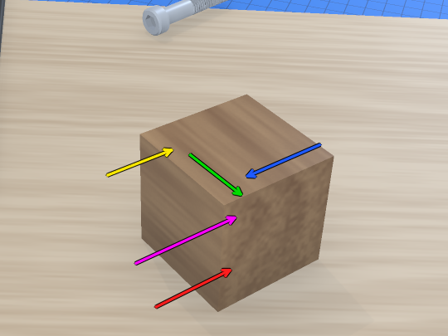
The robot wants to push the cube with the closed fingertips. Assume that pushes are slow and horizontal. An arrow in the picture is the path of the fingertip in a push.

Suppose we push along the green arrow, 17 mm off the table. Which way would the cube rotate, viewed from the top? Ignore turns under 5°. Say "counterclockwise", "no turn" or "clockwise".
clockwise
